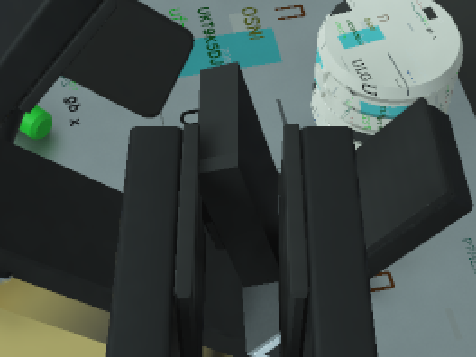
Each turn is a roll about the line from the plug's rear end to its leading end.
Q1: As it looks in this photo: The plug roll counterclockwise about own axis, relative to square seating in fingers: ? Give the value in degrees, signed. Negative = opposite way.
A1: 15
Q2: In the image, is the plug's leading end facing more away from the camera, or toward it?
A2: Away
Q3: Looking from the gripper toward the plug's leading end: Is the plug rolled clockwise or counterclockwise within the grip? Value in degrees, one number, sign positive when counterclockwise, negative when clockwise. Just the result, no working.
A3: 15
